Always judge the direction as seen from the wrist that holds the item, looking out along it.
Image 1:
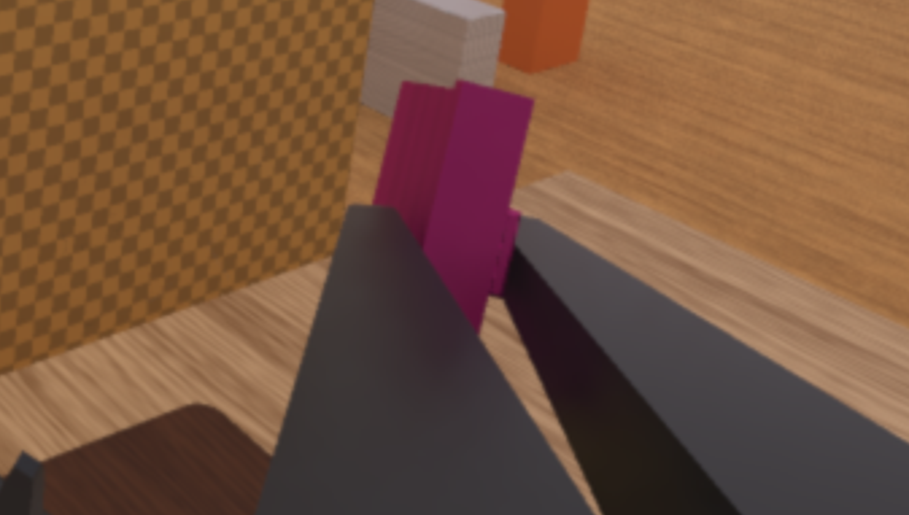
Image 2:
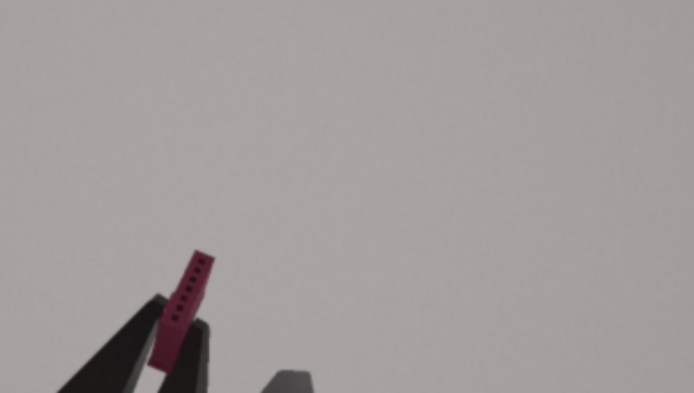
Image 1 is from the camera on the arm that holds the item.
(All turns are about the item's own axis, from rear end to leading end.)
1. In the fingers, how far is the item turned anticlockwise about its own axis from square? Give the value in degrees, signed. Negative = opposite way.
-10.8

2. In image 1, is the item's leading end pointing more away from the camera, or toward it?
Away
